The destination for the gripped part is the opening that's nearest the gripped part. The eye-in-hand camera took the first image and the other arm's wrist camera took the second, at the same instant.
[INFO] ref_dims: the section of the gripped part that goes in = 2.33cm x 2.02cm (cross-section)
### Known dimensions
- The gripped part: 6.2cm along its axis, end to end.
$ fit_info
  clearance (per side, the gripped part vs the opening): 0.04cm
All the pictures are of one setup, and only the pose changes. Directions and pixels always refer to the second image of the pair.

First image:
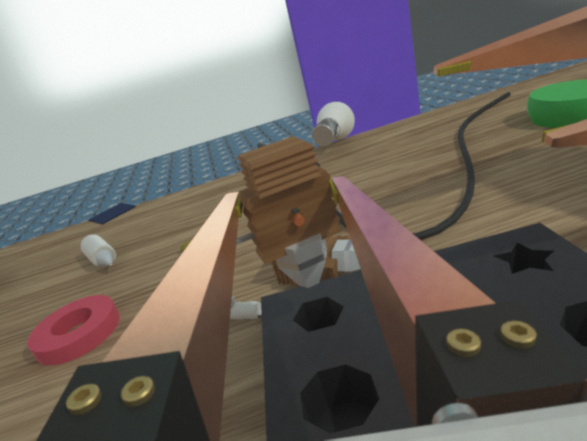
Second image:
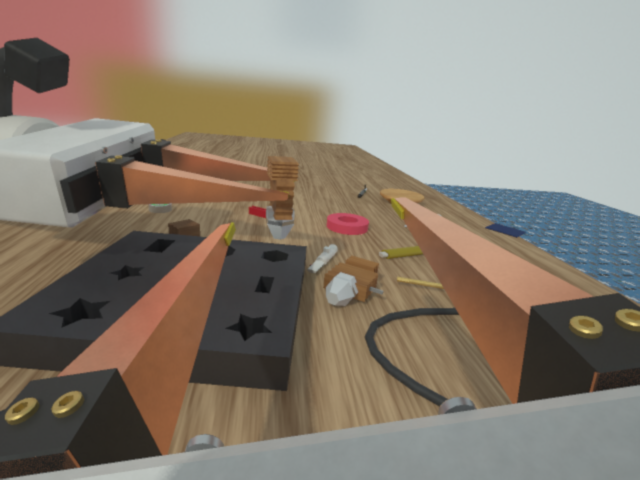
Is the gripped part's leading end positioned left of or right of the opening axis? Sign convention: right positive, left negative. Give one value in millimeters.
2.5
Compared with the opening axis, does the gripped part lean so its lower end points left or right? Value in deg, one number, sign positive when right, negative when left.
0
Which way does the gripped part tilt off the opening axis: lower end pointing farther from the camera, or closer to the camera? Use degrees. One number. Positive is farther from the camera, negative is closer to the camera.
0
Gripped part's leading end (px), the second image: (279, 237)
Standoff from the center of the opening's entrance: 16.6 mm

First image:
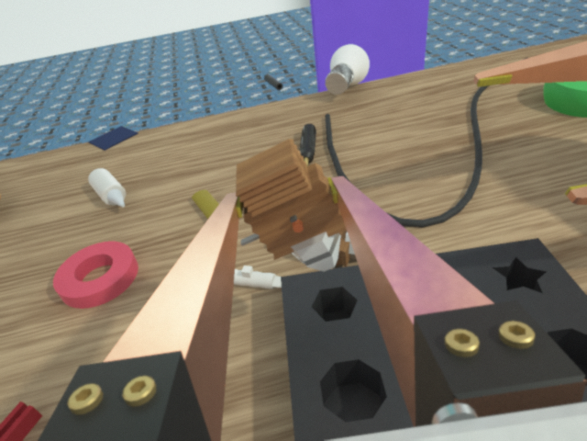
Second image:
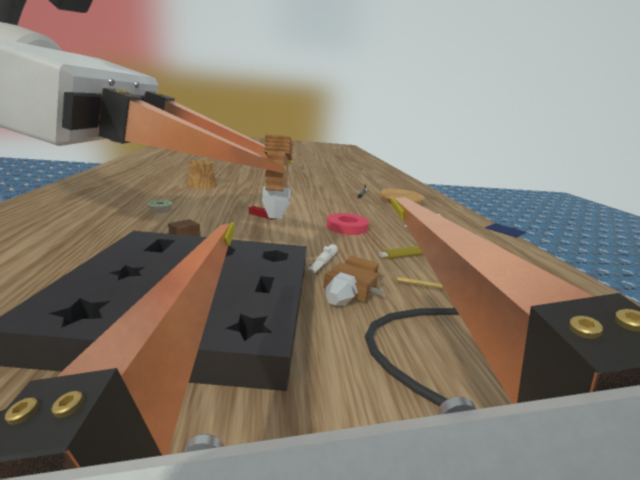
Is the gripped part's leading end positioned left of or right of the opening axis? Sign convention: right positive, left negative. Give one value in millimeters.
-1.1
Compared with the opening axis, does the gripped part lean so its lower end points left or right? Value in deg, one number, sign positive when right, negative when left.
-1
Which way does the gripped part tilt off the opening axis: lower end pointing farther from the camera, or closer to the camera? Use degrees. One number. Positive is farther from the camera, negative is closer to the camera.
-19
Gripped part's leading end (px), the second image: (275, 218)
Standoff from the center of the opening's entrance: 31.6 mm

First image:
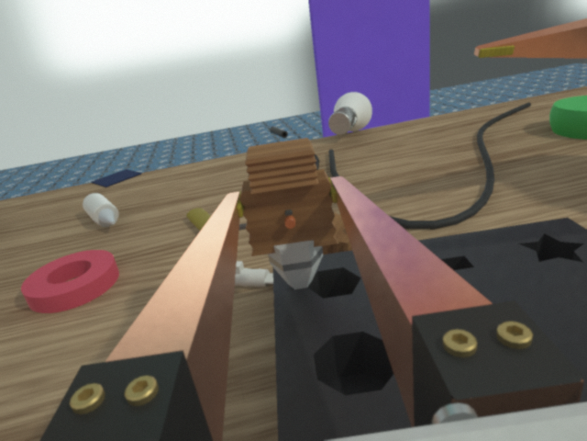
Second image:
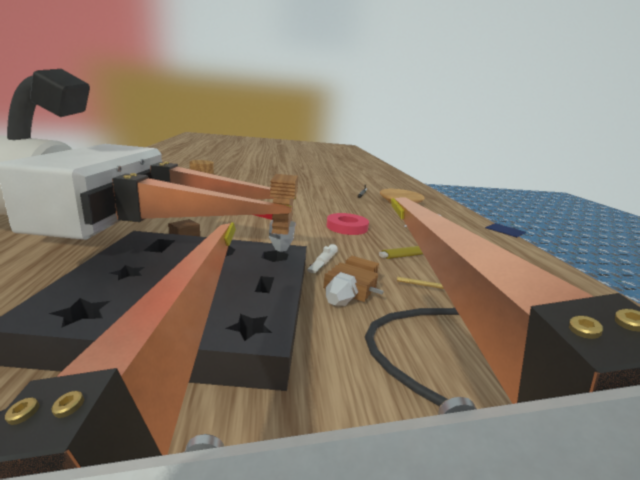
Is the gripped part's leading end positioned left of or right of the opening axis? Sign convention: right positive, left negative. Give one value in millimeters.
5.0
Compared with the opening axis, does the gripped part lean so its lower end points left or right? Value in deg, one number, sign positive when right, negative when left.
0
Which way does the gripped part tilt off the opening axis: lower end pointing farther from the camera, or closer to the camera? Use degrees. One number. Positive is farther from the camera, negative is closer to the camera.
0
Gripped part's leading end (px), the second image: (281, 249)
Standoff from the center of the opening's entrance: 0.1 mm

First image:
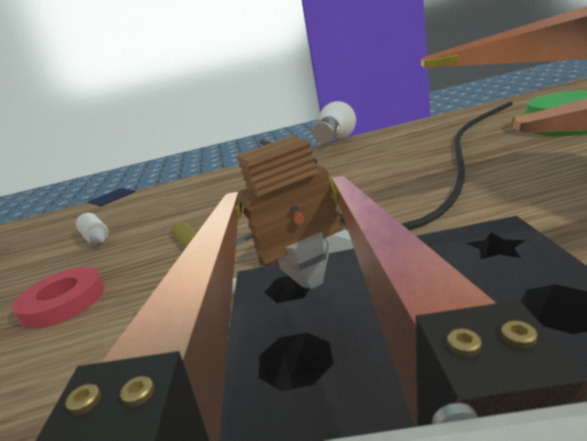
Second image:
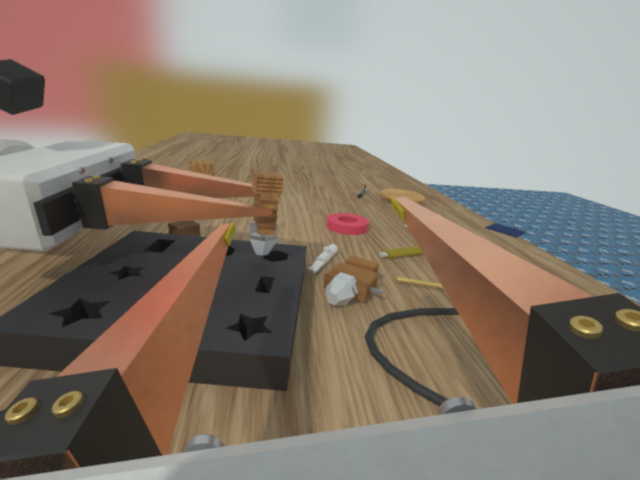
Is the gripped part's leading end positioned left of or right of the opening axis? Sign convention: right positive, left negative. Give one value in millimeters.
-10.7
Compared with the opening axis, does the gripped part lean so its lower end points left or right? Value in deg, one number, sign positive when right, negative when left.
-3
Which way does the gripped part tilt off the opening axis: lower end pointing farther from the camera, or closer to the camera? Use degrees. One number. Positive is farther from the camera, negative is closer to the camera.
-4
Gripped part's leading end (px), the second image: (261, 253)
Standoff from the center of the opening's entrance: 6.4 mm

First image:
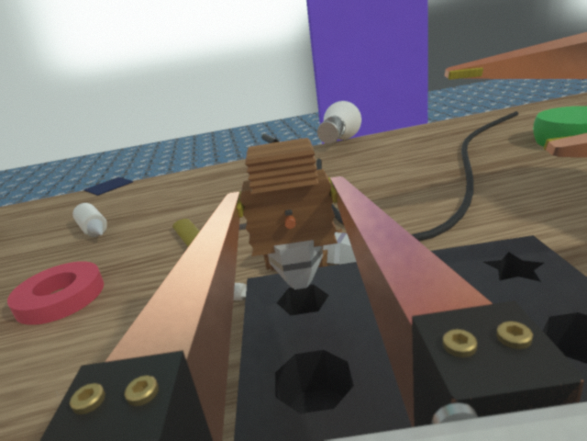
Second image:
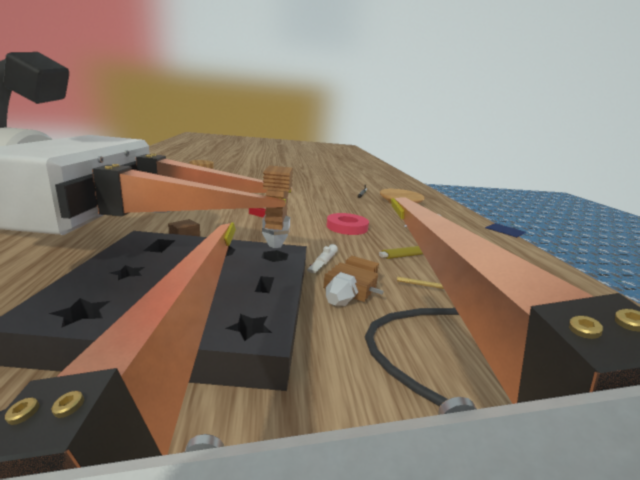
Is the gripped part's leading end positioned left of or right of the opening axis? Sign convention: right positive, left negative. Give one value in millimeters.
0.0
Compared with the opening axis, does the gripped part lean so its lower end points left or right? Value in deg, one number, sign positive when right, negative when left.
0
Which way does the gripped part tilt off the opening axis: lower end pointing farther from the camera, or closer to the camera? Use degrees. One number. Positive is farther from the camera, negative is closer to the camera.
0
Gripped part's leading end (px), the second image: (275, 245)
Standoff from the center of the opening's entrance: 9.0 mm
